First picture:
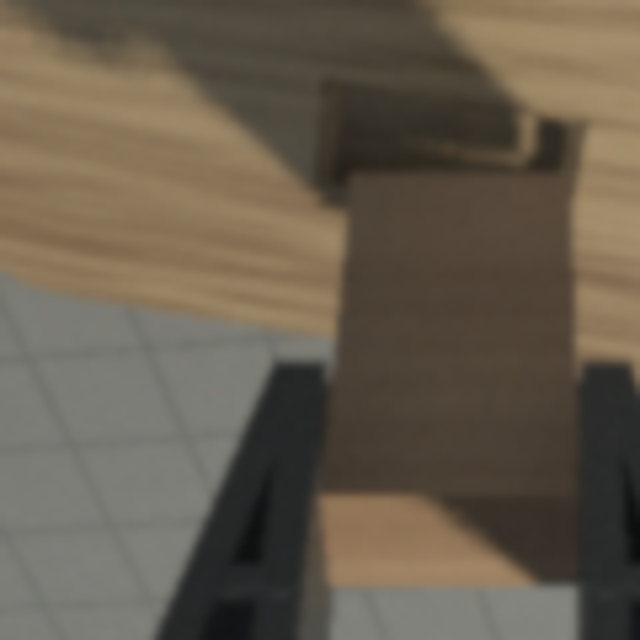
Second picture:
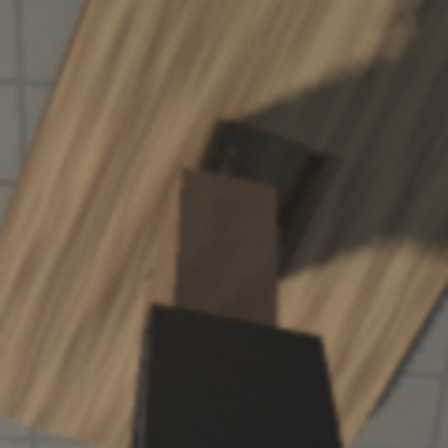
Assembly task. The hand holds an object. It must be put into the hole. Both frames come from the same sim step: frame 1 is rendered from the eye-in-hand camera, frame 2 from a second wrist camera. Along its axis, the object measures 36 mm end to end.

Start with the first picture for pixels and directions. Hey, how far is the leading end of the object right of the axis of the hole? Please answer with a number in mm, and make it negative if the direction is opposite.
2.2

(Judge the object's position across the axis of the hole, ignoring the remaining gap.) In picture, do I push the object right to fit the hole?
No

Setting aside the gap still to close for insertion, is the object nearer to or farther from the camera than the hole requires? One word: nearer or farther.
farther

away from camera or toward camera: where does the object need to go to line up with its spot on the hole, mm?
toward camera, 3.0 mm

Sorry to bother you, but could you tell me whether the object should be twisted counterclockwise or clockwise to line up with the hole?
Clockwise

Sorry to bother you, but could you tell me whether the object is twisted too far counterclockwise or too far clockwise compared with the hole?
Counterclockwise

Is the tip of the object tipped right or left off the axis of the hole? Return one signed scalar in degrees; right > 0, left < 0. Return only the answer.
-5

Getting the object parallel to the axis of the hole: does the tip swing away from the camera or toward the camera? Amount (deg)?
1° toward
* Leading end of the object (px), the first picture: (463, 220)
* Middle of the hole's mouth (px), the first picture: (446, 164)
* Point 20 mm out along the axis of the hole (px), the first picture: (415, 327)
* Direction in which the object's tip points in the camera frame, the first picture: [0.00, -0.72, 0.70]
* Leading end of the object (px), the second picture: (208, 243)
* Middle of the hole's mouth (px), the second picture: (242, 220)
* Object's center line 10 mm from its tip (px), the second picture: (205, 307)
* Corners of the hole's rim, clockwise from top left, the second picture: (227, 131), (325, 165), (256, 302), (163, 272)
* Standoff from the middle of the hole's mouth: 3.1 mm
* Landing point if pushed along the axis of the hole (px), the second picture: (208, 226)
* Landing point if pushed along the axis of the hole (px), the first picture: (467, 196)
